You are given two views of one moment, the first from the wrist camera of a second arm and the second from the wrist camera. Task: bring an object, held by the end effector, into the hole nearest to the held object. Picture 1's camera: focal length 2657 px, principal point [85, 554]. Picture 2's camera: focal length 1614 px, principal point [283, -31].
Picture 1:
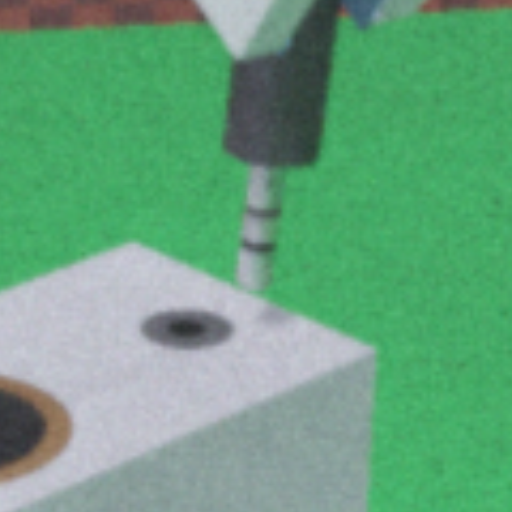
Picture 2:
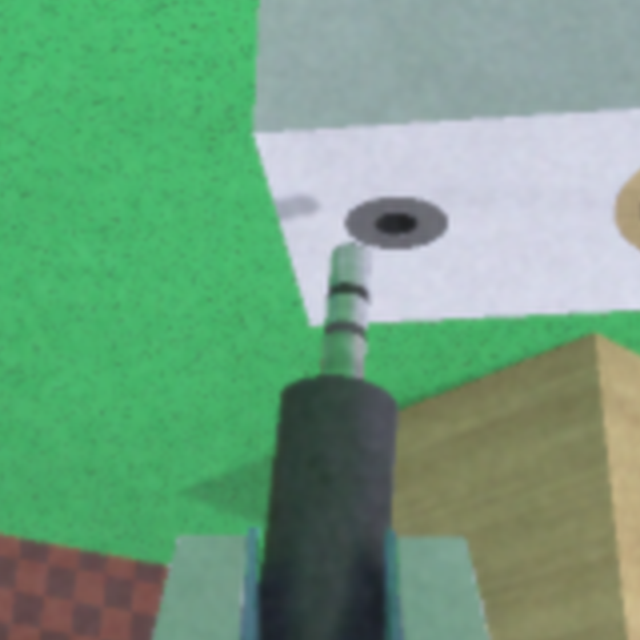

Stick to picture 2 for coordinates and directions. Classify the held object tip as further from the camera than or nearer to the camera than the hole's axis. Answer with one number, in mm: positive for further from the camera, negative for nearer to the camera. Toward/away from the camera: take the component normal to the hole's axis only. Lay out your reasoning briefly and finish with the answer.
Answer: Picture 2: tip at [352, 249], hole at [396, 223]
Picture 1: tip at [253, 285], hole at [186, 329]
Let g be the gap along the axis, d the offset away from picture 2's camera, and s the offset to the right in picture 2
s ≈ -3.9 mm
In picture 2 it looks 2.1 mm out along the axis: 0.87 g + 0.5 d + 0.01 s = 2.1
In picture 1 it looks 6.4 mm across the axis (right is positive): -0.63 d - 0.78 s = 6.4
Solving: g = 5.5 mm, d = -5.3 mm
So: -5.3
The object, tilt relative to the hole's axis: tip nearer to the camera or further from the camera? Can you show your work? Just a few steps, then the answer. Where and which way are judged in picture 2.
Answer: Tip at [352, 249]
30 mm back along its center line: [321, 608]
If it were straight, that would be at [353, 616]
The difference has a component of 6.0 px nearer to the camera
At about 4.44 px/mm, that's 6.0 / 4.44 = 1.4 mm
Its tail end leans asin(1.4 / 30) = 3° that way, so its tip points further from the camera
So: Further
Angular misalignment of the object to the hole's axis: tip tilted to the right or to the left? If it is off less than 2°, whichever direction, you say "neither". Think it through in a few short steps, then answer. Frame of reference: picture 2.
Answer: Tip at [352, 249]
30 mm back along its center line: [321, 608]
If it were straight, that would be at [353, 616]
The difference has a component of 31.9 px to the left
At about 13.74 px/mm, that's 31.9 / 13.74 = 2.3 mm
Its tail end leans asin(2.3 / 30) = 4° that way, so its tip points to the right
So: Right
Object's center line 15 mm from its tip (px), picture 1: [272, 140]
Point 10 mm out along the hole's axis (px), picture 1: [188, 235]
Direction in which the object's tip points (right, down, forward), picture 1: [-0.09, 0.86, 0.50]
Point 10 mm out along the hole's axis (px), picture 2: [398, 326]
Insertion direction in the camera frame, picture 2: [0.02, -0.78, 0.63]
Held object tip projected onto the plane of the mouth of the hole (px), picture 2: [352, 191]
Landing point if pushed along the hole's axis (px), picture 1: [251, 338]
